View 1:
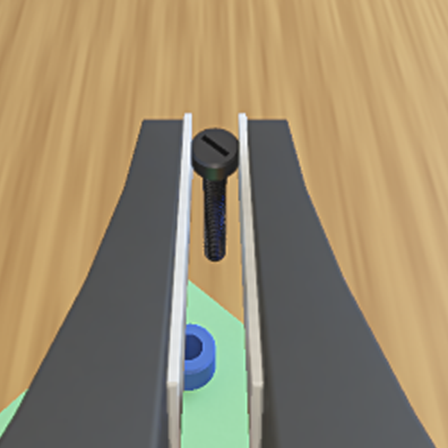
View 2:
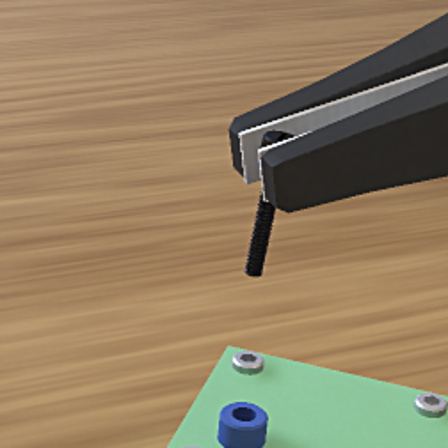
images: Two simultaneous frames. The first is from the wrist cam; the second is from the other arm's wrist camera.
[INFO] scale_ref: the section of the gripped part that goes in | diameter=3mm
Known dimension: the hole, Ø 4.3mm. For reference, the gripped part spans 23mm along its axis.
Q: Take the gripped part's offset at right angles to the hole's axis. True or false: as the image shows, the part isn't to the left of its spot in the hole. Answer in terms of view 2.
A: False
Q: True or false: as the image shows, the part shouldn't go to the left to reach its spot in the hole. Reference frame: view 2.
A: True
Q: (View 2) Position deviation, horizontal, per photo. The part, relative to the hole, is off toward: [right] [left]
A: Left
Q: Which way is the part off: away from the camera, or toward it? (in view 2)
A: away
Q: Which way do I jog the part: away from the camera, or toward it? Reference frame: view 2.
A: toward
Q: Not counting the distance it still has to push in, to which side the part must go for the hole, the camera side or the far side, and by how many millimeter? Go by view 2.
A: To the camera side, 4.0 mm.
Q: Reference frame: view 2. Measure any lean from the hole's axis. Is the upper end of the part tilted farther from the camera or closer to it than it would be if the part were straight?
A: farther
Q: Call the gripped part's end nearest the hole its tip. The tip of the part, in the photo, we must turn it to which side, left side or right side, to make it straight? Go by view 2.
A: right
